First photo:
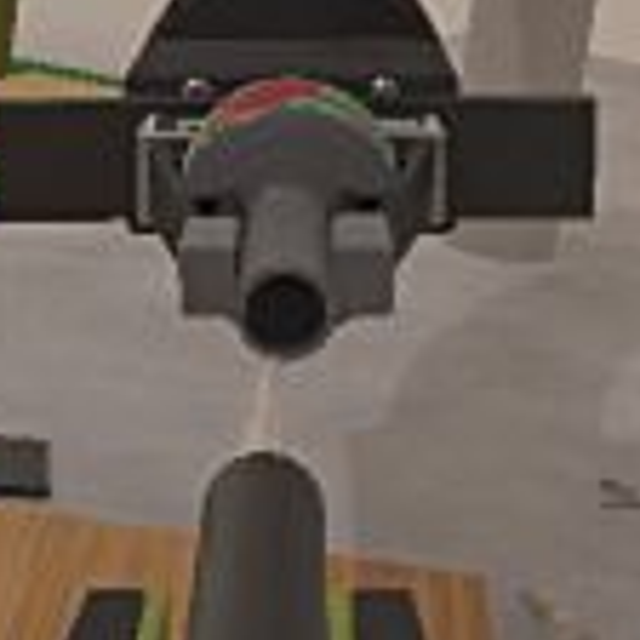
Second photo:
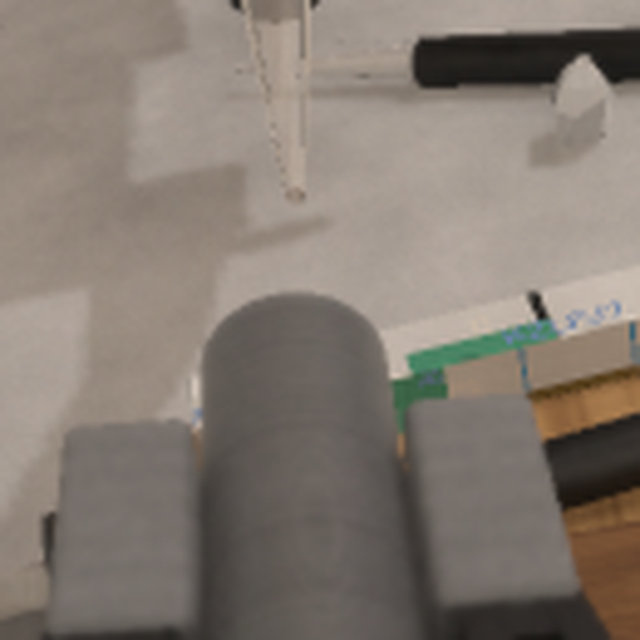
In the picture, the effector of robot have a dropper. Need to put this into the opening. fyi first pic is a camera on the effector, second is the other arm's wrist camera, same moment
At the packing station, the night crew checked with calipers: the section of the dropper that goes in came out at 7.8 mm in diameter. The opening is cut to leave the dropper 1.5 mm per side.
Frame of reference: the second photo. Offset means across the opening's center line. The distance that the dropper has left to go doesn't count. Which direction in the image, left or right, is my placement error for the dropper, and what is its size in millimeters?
Right, 1.3 mm
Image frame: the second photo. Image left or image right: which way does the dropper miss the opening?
Image right
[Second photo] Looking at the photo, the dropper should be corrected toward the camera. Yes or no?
No
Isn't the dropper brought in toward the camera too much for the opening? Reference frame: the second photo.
Yes
